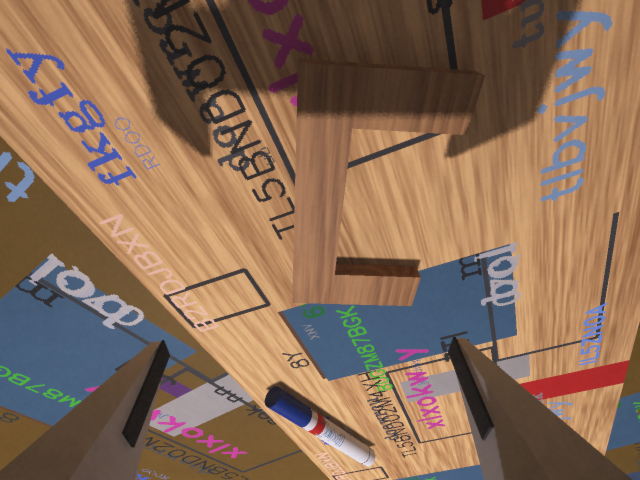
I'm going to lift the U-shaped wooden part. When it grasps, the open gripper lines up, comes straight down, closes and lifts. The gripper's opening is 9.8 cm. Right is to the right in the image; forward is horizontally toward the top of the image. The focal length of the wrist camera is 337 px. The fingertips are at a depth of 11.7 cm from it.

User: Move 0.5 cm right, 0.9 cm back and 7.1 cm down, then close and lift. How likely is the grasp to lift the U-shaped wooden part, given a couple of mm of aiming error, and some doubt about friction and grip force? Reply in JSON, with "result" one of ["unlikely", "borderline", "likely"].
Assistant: {"result": "likely"}

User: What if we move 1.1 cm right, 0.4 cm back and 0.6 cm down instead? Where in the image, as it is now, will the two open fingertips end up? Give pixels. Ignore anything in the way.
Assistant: (207, 340) and (472, 337)

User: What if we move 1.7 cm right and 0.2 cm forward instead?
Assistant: (216, 342) and (500, 339)
